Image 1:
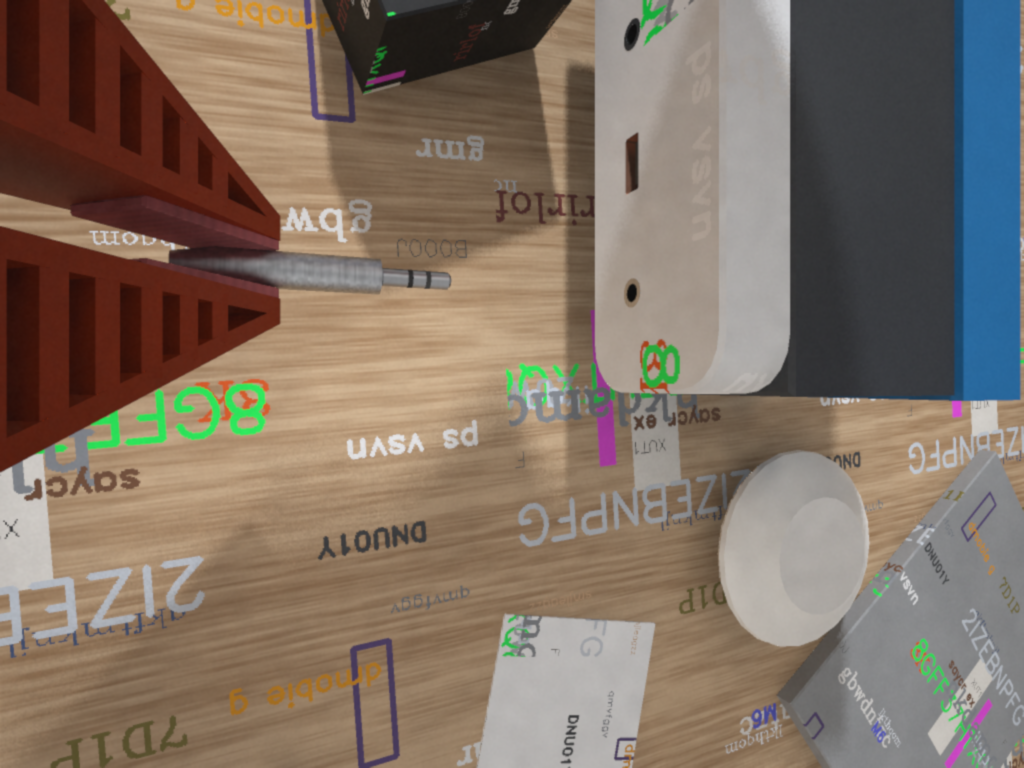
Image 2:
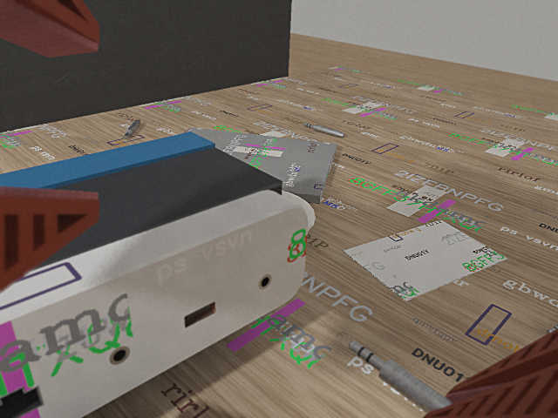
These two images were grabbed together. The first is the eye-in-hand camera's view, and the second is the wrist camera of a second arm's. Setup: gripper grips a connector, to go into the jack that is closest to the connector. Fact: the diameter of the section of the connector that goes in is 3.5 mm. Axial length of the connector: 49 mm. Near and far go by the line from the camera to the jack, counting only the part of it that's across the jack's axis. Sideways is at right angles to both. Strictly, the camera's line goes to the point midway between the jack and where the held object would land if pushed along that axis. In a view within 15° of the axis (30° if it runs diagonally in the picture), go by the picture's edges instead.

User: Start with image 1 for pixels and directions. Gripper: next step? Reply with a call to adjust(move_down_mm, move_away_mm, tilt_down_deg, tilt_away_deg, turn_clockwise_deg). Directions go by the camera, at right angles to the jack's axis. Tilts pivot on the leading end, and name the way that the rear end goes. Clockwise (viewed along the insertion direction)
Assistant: adjust(-0.2, -0.2, 0, 0, 0)
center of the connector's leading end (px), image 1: [449, 281]
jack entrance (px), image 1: [632, 293]
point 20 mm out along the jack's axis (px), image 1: [553, 287]
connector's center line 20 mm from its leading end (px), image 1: [347, 274]
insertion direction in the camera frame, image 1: [0.93, 0.00, 0.38]
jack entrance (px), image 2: [265, 281]
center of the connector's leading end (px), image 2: [350, 344]
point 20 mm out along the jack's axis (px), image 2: [301, 308]
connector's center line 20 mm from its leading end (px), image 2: [401, 380]
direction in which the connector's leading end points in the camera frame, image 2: [-0.68, -0.38, 0.63]
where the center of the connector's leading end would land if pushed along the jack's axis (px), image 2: [265, 282]
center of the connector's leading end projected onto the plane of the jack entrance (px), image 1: [631, 293]
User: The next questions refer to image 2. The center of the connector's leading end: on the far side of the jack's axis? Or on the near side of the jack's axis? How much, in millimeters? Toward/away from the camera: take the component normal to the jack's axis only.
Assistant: 0 mm
